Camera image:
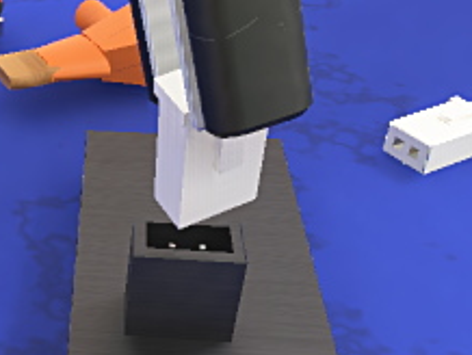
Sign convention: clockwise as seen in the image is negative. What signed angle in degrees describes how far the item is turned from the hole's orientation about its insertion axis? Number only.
28.7

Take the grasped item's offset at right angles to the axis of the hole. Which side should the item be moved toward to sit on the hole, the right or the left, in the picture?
left

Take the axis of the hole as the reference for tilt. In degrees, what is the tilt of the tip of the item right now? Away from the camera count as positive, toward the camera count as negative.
+17.2°

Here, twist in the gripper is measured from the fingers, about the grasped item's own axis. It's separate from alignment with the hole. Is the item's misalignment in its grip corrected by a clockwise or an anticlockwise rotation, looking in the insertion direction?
Clockwise

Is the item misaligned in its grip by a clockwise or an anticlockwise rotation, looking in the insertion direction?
Anticlockwise

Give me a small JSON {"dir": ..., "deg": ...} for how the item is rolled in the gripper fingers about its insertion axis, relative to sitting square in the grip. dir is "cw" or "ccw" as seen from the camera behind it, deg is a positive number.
{"dir": "ccw", "deg": 9.5}

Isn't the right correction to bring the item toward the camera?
No

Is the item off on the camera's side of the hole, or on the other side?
the camera's side
